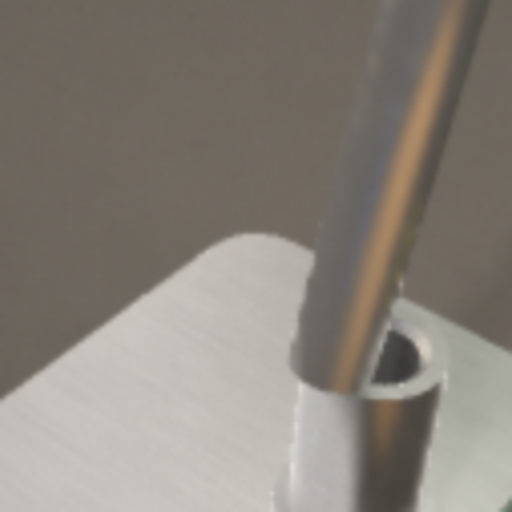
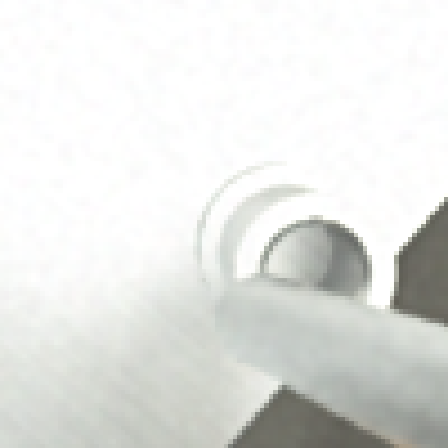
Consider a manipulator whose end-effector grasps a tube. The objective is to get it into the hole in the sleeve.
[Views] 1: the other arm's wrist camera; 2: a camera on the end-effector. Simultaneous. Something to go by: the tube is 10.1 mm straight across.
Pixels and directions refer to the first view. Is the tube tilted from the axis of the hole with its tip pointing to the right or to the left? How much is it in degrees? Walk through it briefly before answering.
Tip at (330, 364)
30 mm back along its center line: (394, 141)
If it were straight, that would be at (358, 143)
The difference has a component of 35.8 px to the right
At about 9.91 px/mm, that's 35.8 / 9.91 = 3.6 mm
Its rear end leans asin(3.6 / 30) = 7° that way, so its tip points to the left
So: Left, 7°
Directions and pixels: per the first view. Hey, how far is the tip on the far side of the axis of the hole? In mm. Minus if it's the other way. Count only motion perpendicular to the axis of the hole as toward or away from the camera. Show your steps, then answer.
Tip at (330, 364), hole at (377, 348)
Gap along the axis ≈ 1.7 mm
Pushed straight in, it lands at (329, 375)
Its miss has a component of 33.6 px nearer to the camera
Scale that way ≈ 5.7 px/mm
Offset = 33.6 / 5.7 = 5.9 mm
So: -5.9
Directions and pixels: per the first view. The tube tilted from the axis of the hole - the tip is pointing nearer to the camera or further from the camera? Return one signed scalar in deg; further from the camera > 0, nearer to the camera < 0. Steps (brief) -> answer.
If it were straight, the tube would be seen about 48° from end-on
It's seen about 51° from end-on
Its rear end leans 51 - 48 = 3° further from the camera, so its tip points nearer to the camera
So: -3
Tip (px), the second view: (260, 319)
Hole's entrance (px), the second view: (315, 274)
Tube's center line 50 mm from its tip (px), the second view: (400, 377)
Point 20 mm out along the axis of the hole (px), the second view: (342, 295)
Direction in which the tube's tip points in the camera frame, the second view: [-0.28, -0.09, 0.96]
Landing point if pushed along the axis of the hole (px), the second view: (259, 317)
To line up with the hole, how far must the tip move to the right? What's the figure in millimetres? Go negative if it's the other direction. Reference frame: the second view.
6.3
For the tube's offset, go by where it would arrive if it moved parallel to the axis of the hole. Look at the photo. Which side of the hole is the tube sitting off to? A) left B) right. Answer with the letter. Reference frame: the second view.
A
